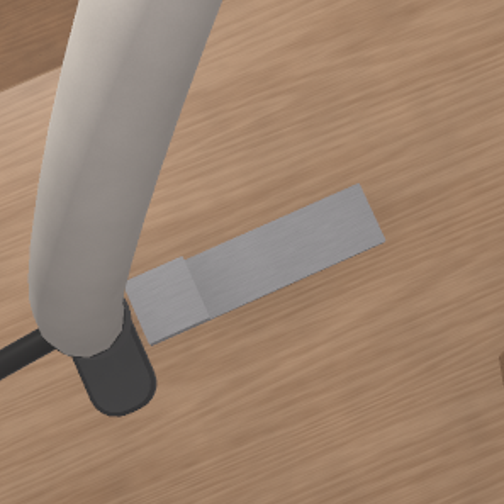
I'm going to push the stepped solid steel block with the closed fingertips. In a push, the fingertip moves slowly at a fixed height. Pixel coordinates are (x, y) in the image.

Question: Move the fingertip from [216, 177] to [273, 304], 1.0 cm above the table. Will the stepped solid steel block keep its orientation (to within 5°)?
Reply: No.
